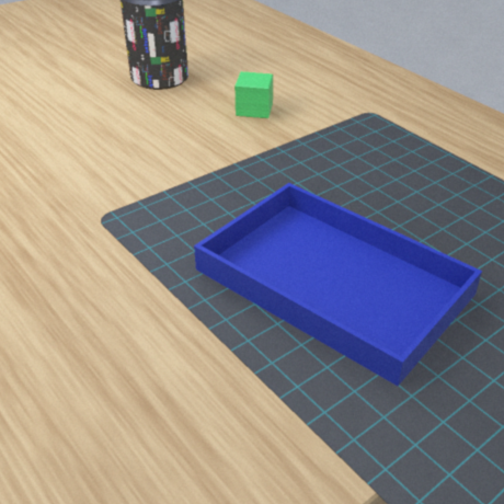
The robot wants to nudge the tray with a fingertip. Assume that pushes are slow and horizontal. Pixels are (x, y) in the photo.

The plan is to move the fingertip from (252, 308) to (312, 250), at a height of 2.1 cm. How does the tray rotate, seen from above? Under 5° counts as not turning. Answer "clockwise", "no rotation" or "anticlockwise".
clockwise
